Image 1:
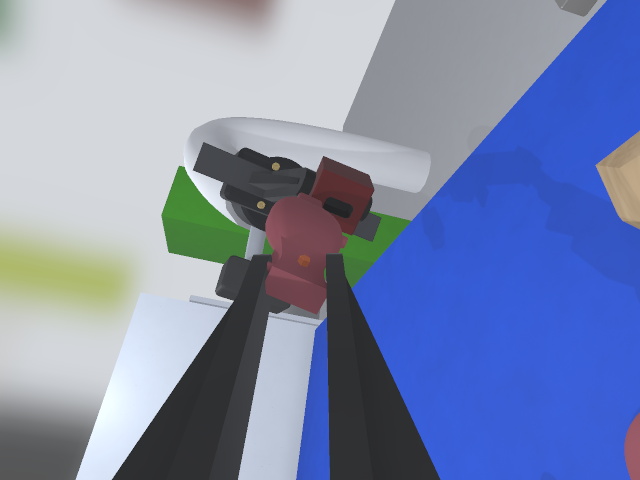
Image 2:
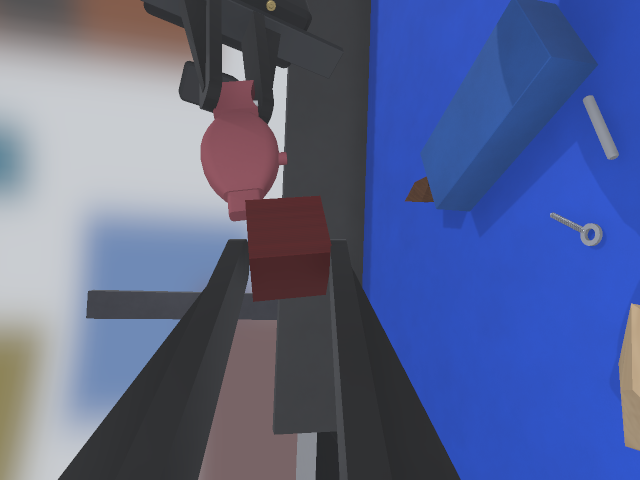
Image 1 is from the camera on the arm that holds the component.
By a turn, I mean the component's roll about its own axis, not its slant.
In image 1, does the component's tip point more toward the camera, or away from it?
Away
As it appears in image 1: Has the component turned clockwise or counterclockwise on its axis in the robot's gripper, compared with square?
Clockwise
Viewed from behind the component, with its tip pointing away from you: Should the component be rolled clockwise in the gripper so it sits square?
No
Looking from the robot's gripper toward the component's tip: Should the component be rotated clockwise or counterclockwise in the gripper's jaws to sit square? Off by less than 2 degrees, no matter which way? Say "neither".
Counterclockwise
